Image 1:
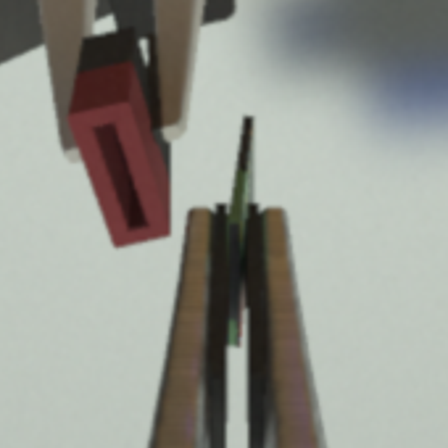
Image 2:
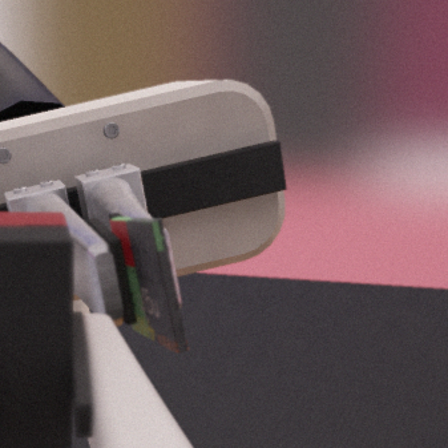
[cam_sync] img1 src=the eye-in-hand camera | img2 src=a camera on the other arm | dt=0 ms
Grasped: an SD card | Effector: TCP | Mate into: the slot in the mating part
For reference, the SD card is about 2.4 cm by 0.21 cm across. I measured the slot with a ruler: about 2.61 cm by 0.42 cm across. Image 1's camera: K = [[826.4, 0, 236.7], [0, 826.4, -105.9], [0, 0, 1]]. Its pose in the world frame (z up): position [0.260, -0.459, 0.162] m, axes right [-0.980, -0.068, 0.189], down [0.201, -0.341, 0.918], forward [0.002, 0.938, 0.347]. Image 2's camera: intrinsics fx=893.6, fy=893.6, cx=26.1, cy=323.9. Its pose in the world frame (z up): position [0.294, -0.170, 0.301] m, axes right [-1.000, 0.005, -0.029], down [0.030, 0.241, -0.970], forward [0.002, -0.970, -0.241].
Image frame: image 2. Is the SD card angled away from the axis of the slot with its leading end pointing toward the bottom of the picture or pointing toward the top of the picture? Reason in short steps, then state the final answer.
Leading end at (170, 286)
20 mm back along its center line: (140, 278)
If it were straight, that would be at (153, 263)
The difference has a component of 14.0 px toward the bottom of the picture
At about 4.93 px/mm, that's 14.0 / 4.93 = 2.8 mm
Its rear end leans asin(2.8 / 20) = 8° that way, so its leading end points toward the top of the picture
So: Up
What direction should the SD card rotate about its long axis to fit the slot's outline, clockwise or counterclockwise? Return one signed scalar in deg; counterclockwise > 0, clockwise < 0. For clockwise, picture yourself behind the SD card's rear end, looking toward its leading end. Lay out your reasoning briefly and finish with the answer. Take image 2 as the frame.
Across its leading end, its midline runs from (156, 220) to (183, 351)
Matched to the slot, that would run from (170, 218) to (169, 353)
So it's rolled about 12° clockwise
So: +12
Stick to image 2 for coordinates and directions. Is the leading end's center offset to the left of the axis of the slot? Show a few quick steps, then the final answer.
Leading end at (170, 286), slot at (29, 308)
Gap along the axis ≈ 1.6 mm
Pushed straight in, it lands at (171, 288)
Its miss has a component of 141.9 px right
Scale that way ≈ 5.69 px/mm
Offset = 141.9 / 5.69 = 24.9 mm
So: No
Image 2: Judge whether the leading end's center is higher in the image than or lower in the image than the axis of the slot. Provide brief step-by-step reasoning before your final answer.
Leading end at (170, 286), slot at (29, 308)
Gap along the axis ≈ 1.6 mm
Pushed straight in, it lands at (171, 288)
Its miss has a component of 19.4 px toward the top of the picture
Scale that way ≈ 5.53 px/mm
Offset = 19.4 / 5.53 = 3.5 mm
So: Higher
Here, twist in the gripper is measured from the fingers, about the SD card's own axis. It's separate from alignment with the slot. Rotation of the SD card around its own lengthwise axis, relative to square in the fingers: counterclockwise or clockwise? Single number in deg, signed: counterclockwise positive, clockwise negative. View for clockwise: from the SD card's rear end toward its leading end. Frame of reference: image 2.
0
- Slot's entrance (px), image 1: (121, 178)
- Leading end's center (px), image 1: (248, 169)
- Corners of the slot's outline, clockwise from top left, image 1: (92, 127), (113, 123), (148, 225), (128, 230)
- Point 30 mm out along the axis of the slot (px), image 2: (27, 272)
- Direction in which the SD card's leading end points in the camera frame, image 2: [0.14, 0.13, -0.98]
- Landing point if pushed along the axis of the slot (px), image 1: (247, 164)
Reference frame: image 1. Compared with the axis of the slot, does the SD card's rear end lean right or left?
Left
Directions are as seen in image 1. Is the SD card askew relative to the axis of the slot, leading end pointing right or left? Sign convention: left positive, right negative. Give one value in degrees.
-9
